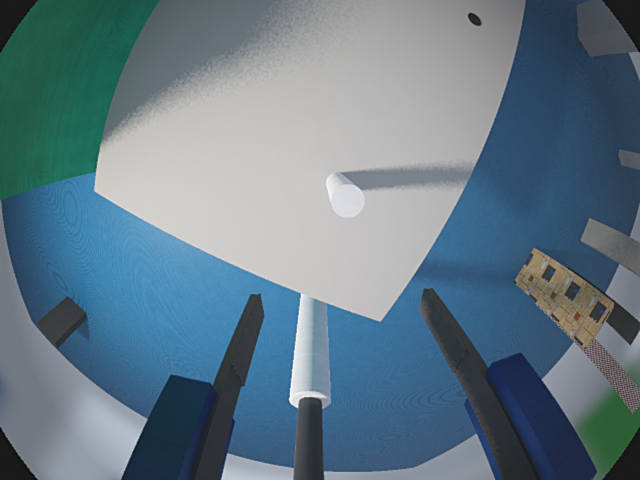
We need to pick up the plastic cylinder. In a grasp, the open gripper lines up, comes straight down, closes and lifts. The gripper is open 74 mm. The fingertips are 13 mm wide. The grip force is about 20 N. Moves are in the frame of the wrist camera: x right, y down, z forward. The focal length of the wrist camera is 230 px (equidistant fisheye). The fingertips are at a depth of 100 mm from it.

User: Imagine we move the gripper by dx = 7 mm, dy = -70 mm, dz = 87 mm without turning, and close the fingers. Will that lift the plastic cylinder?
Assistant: Yes
